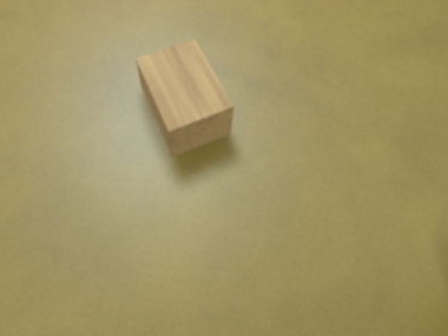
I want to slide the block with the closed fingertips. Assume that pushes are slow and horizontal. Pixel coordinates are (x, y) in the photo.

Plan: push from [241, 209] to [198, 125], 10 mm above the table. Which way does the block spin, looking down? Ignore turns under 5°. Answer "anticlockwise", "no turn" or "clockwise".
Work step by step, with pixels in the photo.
In the photo, it goes mostly up.
The center of mass is at [183, 95].
The push's line passes through the center of mass.
Pushing up, through the center of mass, slides it with almost no turn.
Answer: no turn
